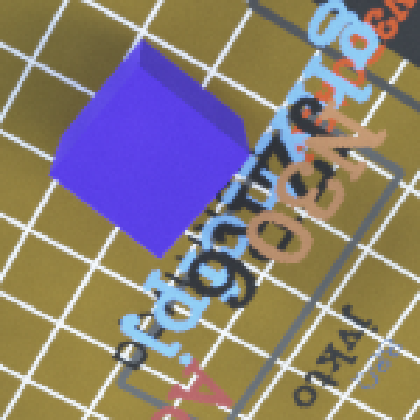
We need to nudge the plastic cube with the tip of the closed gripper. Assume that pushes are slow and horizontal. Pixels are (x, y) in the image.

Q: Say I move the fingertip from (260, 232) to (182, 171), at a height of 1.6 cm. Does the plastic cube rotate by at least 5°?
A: No
